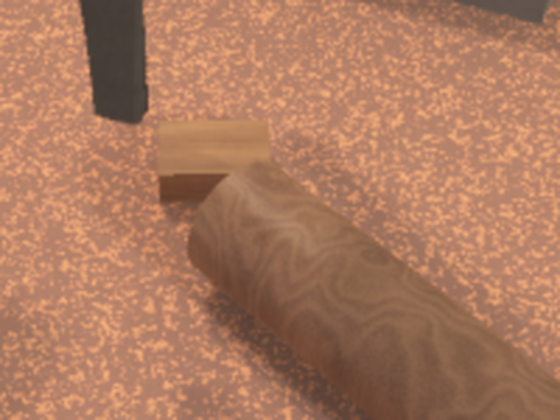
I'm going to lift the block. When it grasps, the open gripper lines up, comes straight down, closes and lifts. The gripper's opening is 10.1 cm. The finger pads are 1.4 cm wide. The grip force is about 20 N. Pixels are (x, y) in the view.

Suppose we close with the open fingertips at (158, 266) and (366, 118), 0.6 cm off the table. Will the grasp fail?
Yes.
